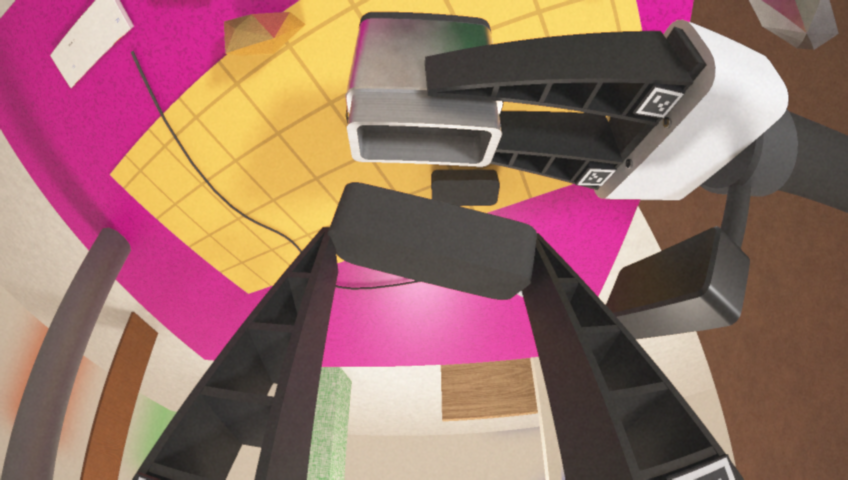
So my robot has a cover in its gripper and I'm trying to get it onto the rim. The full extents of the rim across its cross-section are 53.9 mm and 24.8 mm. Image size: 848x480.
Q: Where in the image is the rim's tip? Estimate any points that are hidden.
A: [423, 145]
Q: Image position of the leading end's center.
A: [437, 223]
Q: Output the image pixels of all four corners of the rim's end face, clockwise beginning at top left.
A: [345, 121], [503, 129], [488, 166], [353, 161]
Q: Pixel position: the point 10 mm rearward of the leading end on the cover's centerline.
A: [430, 252]
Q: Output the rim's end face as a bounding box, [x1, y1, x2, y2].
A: [345, 121, 503, 166]
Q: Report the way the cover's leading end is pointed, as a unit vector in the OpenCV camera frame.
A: [0.23, -0.90, 0.38]
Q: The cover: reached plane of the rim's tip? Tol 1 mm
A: no
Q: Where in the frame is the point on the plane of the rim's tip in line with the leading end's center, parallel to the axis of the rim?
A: [436, 137]
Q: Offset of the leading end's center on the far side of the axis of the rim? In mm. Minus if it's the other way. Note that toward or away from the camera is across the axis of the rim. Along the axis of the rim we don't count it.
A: -4.5
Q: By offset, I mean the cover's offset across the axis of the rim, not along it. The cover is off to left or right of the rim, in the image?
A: Right
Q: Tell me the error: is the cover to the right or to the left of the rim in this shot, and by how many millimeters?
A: To the right, 4.7 millimeters
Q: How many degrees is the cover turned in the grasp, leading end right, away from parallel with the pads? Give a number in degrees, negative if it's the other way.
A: 13
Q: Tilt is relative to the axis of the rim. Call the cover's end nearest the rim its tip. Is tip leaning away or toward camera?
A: away
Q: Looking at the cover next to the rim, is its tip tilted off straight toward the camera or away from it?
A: Its tip is tilted off away from the camera.
